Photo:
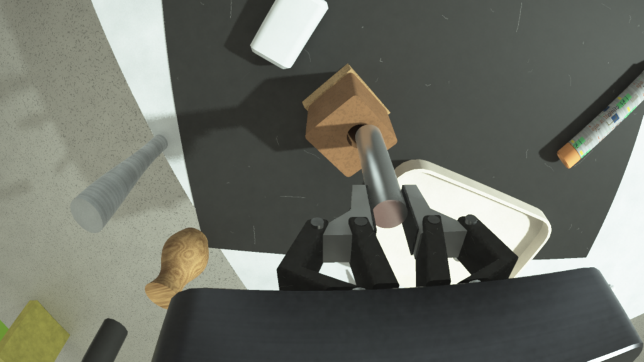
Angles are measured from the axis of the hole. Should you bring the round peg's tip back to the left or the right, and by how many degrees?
The right, 2°

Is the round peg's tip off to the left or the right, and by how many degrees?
The left, 2°

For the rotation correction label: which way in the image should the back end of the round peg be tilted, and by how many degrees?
Left, 2°

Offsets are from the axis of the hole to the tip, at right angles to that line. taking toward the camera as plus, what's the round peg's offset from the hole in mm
+1 mm

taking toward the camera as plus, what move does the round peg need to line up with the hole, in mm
-1 mm

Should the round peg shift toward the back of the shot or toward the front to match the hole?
Toward the back

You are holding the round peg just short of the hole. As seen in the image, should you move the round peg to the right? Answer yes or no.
No
